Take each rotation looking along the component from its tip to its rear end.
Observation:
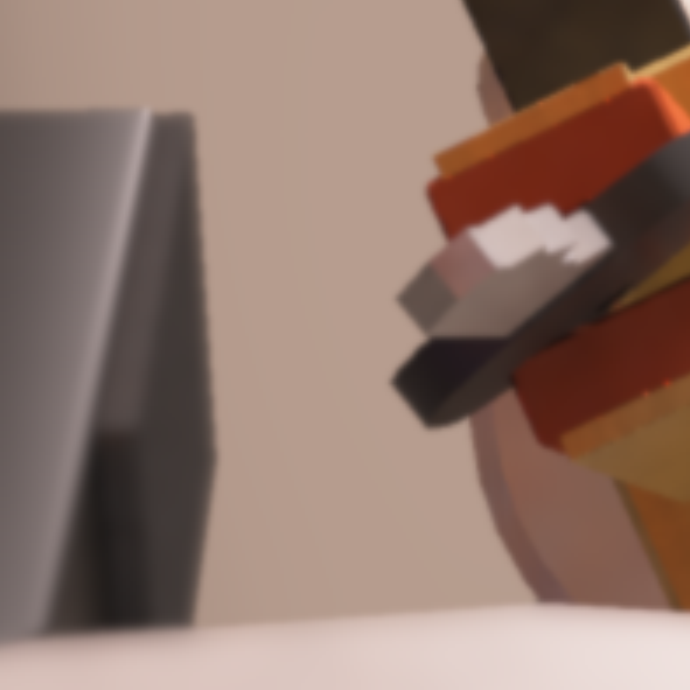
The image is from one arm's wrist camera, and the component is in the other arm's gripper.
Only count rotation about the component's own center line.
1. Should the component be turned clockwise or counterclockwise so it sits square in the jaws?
Clockwise
